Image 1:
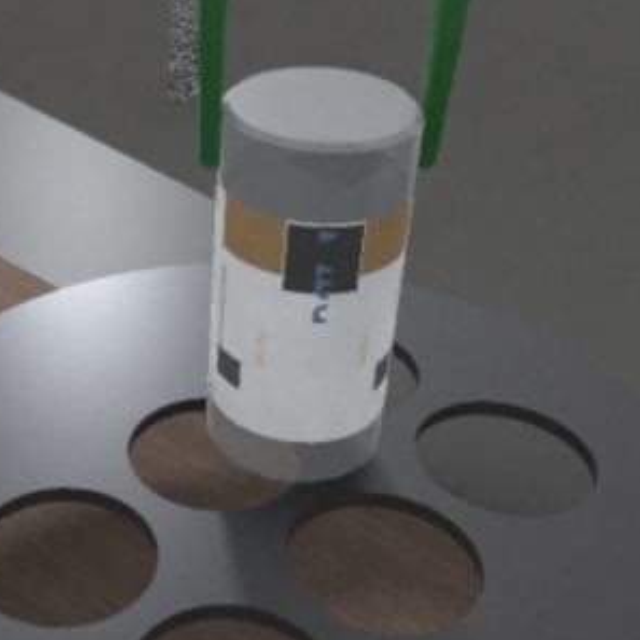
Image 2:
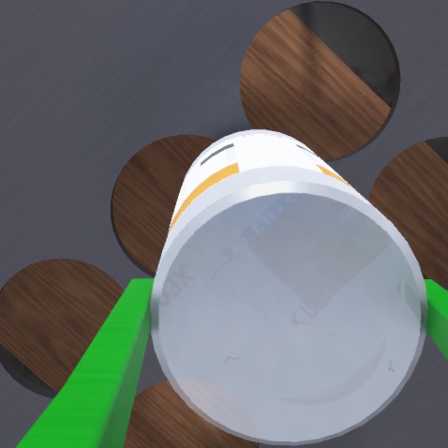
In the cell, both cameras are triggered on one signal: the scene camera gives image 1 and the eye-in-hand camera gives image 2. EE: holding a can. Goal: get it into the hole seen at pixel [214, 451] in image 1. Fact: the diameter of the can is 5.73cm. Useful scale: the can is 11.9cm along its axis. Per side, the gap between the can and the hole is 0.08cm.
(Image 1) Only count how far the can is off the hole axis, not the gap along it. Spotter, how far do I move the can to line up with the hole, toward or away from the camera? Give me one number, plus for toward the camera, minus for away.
+6.8 mm
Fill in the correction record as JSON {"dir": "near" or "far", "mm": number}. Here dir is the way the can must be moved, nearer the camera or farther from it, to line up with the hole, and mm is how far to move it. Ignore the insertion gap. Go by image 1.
{"dir": "near", "mm": 6.8}
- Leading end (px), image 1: (291, 428)
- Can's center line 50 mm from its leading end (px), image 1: (303, 304)
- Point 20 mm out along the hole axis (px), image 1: (216, 404)
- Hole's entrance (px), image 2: (187, 211)
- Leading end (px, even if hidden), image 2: (256, 206)
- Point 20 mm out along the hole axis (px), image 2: (184, 222)
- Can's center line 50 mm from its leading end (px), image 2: (265, 239)
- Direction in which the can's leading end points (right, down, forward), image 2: [0.03, -0.17, 0.98]
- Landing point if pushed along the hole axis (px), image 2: (255, 202)
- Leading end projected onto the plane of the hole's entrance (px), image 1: (290, 445)
